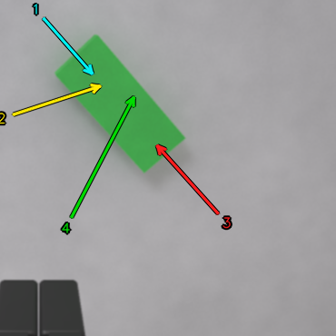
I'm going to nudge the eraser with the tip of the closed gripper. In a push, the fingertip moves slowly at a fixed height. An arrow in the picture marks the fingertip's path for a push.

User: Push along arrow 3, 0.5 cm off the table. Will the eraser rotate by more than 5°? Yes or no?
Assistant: No
